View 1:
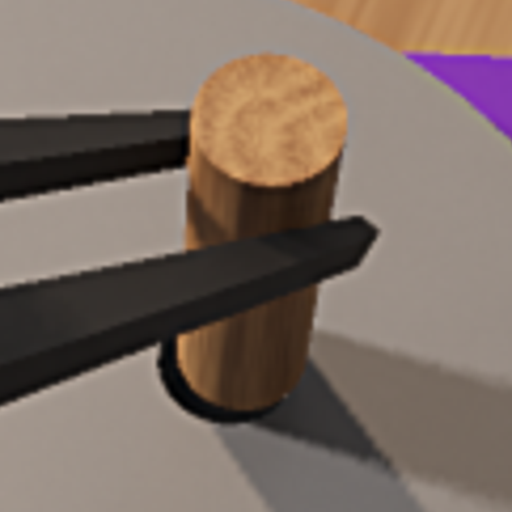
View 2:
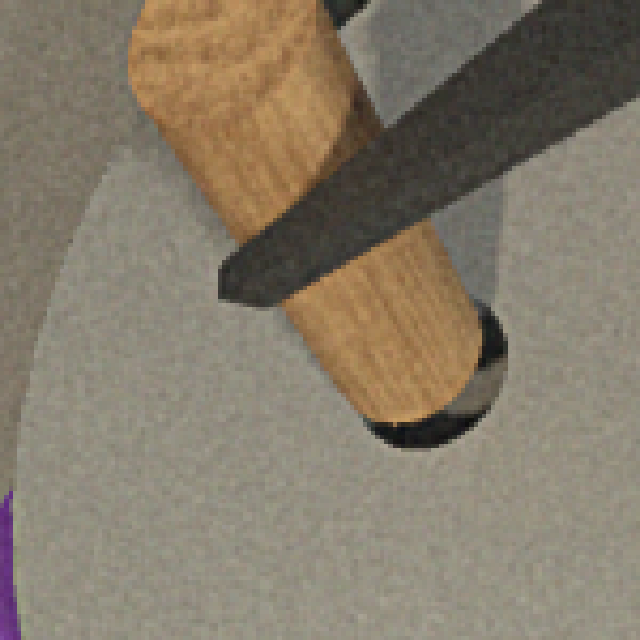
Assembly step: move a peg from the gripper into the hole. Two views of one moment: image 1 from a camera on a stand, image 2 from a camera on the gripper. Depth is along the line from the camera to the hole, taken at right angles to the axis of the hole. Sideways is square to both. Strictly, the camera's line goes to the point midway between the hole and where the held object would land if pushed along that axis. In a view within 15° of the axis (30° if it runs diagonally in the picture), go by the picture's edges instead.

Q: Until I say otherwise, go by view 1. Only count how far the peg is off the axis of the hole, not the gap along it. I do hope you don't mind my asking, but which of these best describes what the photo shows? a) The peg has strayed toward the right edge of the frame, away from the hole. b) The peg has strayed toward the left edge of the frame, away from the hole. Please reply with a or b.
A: a
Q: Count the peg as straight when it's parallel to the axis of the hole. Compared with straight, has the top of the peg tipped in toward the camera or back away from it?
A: It has tipped 5 degrees in toward the camera.
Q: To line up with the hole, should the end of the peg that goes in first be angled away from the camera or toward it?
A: toward
